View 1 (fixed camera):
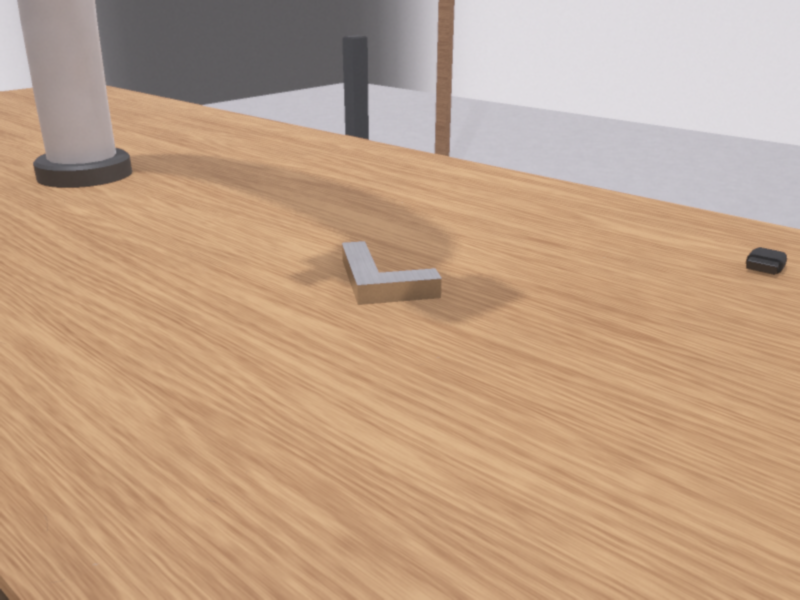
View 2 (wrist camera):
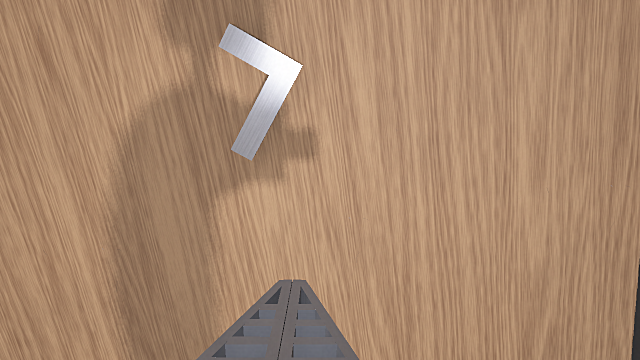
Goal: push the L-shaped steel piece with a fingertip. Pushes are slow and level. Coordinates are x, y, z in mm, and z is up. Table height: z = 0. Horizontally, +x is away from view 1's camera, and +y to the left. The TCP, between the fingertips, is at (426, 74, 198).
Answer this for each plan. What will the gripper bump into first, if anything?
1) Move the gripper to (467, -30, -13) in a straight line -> The table
